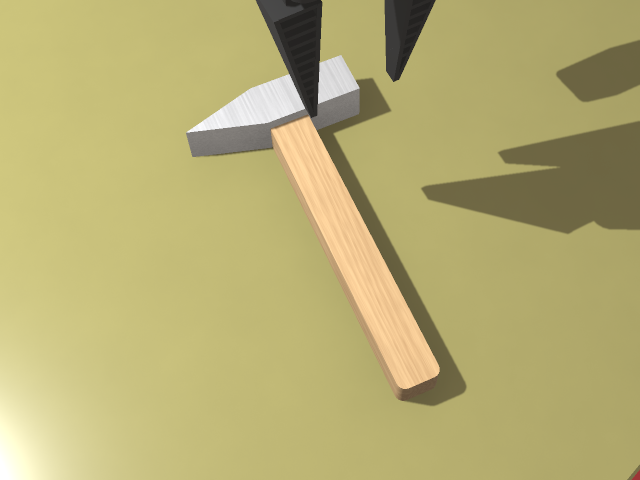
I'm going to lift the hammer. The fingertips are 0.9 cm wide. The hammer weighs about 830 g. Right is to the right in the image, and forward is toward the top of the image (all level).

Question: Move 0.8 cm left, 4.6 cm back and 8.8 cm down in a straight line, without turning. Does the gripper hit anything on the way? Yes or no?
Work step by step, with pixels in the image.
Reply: Path of the gripper's tip: (352, 93) to (341, 228)
Height above the table: 10.0 cm to 1.2 cm
Nothing is in the way.
Answer: No
